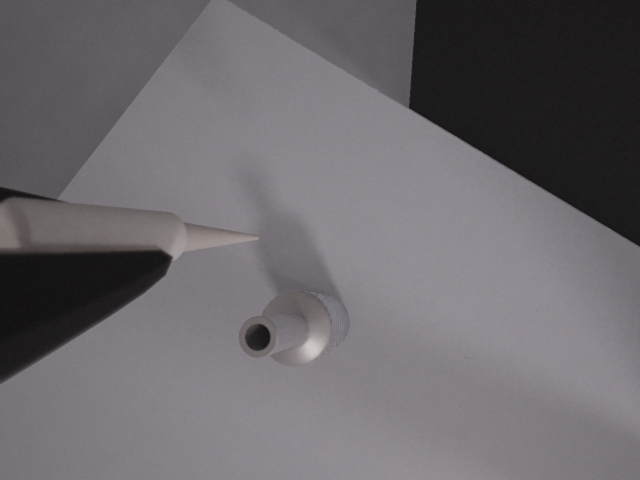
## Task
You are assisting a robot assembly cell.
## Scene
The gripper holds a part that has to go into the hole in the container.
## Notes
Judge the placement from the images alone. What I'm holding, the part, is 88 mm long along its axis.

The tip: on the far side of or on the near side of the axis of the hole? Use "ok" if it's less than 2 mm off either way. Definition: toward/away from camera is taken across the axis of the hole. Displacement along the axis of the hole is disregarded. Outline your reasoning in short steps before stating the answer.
Tip at (257, 237), hole at (257, 337)
Gap along the axis ≈ 6.0 mm
Pushed straight in, it lands at (262, 239)
Its miss has a component of 9.8 px to the far side
Scale that way ≈ 2.43 px/mm
Offset = 9.8 / 2.43 = 4.0 mm
So: Far side

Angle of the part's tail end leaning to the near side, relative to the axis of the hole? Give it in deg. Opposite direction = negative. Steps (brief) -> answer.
Tip at (257, 237)
50 mm back along its center line: (166, 237)
If it were straight, that would be at (190, 204)
The difference has a component of 20.3 px to the far side
At about 3.48 px/mm, that's 20.3 / 3.48 = 5.8 mm
Its tail end leans asin(5.8 / 50) = 7° that way, so its tip points to the near side
So: -7

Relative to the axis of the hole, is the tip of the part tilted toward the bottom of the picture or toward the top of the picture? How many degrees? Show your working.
Tip at (257, 237)
50 mm back along its center line: (166, 237)
If it were straight, that would be at (190, 204)
The difference has a component of 33.9 px toward the bottom of the picture
At about 3.82 px/mm, that's 33.9 / 3.82 = 8.9 mm
Its tail end leans asin(8.9 / 50) = 10° that way, so its tip points toward the top of the picture
So: 10° up

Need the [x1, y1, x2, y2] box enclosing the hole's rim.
[245, 323, 270, 351]

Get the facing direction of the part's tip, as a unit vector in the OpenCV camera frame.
[0.32, 0.00, 0.95]

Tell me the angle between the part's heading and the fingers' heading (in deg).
4

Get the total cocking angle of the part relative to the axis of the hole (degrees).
12
